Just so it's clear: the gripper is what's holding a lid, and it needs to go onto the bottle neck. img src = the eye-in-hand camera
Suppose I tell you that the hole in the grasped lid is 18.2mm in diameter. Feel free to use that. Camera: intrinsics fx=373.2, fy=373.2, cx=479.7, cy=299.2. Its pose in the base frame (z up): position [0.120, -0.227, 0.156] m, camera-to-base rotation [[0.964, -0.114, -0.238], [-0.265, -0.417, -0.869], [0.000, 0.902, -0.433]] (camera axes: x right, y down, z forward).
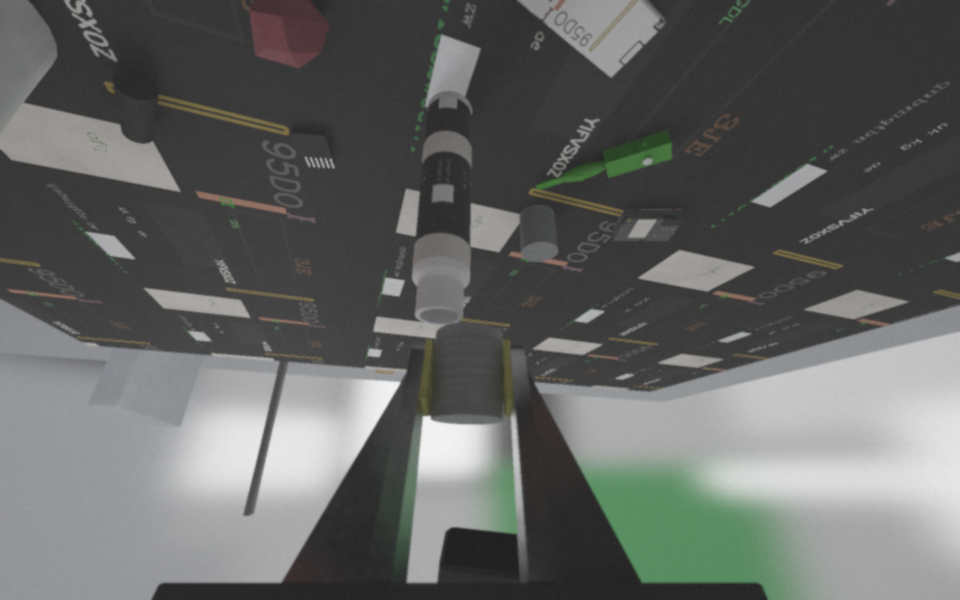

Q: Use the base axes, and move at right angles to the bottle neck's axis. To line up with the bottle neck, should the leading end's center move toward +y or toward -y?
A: +y
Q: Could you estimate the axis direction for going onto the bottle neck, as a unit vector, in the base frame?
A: [0.00, 0.00, -1.00]
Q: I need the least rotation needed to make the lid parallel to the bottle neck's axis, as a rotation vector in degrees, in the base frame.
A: [0, 1, 0]
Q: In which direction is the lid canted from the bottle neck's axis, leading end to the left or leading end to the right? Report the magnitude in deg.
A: 1° right
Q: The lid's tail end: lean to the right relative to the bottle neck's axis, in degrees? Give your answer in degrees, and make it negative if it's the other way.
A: -1
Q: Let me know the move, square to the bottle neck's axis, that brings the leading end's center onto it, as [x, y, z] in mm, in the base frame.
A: [-10.1, 3.1, 0.0]
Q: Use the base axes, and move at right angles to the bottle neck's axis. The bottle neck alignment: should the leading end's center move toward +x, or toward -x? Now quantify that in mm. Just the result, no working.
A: 10 mm -x
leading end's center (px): (469, 334)
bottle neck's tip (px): (439, 316)
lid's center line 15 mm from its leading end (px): (467, 377)
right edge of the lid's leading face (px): (502, 335)
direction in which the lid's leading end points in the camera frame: [0.01, -0.90, 0.43]
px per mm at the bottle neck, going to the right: 2.9
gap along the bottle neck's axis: 6 mm
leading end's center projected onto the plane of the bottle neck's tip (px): (469, 317)
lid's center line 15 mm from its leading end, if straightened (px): (468, 377)
